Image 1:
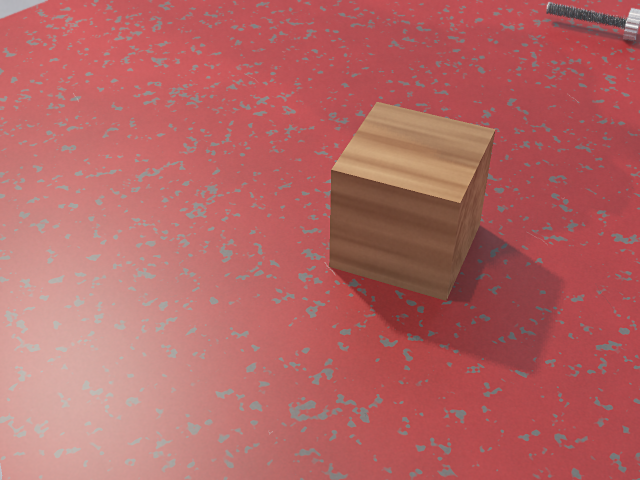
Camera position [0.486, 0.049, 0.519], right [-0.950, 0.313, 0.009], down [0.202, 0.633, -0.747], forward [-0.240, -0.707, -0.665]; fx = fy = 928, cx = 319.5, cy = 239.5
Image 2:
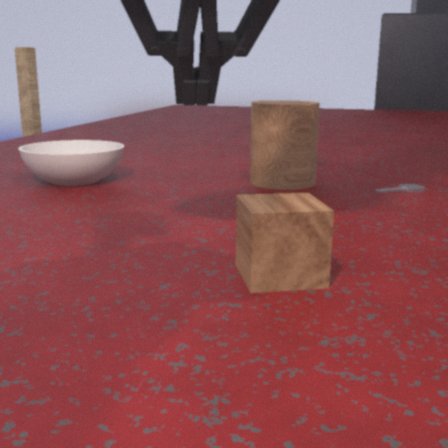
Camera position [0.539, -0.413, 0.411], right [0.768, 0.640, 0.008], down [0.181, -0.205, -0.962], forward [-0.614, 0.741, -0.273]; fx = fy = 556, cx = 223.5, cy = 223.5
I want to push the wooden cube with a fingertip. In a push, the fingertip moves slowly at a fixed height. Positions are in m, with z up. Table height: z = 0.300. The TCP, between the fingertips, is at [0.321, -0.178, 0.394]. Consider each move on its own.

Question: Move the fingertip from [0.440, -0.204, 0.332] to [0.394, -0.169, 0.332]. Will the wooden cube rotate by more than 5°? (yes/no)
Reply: yes

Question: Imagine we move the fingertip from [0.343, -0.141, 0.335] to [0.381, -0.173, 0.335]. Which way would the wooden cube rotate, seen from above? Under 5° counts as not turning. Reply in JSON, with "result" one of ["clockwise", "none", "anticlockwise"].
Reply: {"result": "none"}

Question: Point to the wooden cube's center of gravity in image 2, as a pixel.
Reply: [281, 239]
